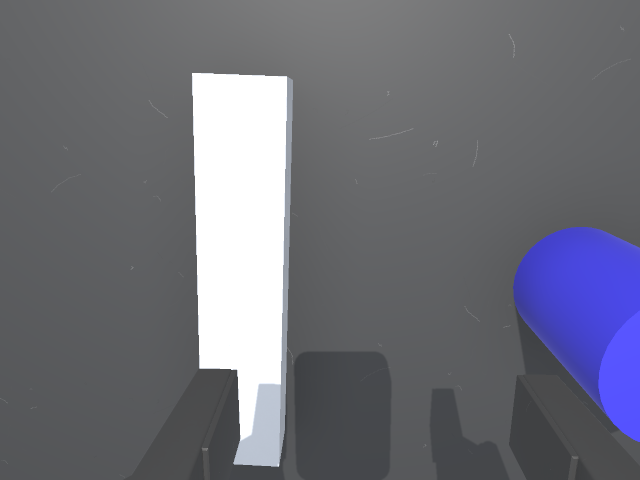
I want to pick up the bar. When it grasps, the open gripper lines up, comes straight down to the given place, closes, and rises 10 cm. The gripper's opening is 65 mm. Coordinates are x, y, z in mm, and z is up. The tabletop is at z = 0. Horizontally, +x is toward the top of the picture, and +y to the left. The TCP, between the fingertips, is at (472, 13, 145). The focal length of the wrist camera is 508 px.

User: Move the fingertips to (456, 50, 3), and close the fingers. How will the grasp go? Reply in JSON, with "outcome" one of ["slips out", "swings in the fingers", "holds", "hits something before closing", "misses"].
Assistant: {"outcome": "hits something before closing"}
